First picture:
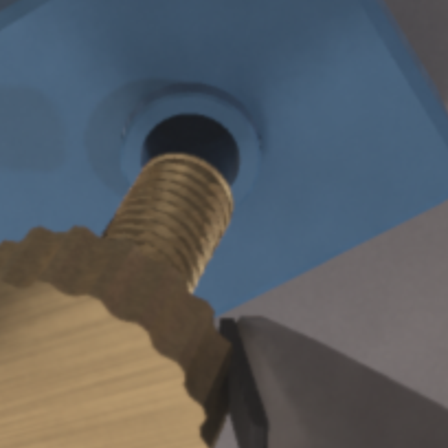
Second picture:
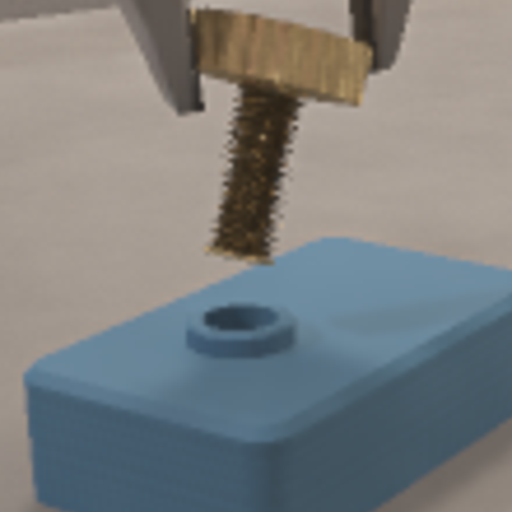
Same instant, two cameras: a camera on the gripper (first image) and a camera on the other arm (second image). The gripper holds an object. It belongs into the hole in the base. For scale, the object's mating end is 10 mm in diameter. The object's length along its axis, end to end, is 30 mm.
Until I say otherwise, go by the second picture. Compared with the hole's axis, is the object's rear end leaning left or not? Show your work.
Tip at (239, 259)
30 mm back along its center line: (281, 33)
If it were straight, that would be at (229, 31)
The difference has a component of 52.9 px right
At about 7.84 px/mm, that's 52.9 / 7.84 = 6.7 mm
Its rear end leans asin(6.7 / 30) = 13° that way, so its tip points left
=> No

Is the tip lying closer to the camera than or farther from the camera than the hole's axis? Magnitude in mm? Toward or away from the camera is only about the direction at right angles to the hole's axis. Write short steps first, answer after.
The second picture: tip at (239, 259), hole at (240, 317)
The first picture: tip at (187, 193), hole at (190, 159)
Let g be the gap along the axis, d the offset away from the second picture's camera, and s the offset to the right in the second picture
s ≈ 0.1 mm
In the second picture it looks 7.7 mm out along the axis: 0.94 g + 0.33 d = 7.7
In the first picture it looks 3.3 mm out along the axis: 0.4 g + 0.87 d - 0.29 s = 3.3
Solving: g = 8.2 mm, d = 0.1 mm
=> Farther, 0.1 mm

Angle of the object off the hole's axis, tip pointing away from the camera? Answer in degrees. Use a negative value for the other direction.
-16
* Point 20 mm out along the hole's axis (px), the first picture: (186, 249)
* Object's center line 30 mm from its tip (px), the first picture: (67, 400)
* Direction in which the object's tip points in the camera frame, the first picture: [0.41, -0.44, 0.80]
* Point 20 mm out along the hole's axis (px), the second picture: (234, 172)
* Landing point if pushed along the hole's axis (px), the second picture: (241, 317)
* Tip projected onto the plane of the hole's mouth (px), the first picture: (188, 160)
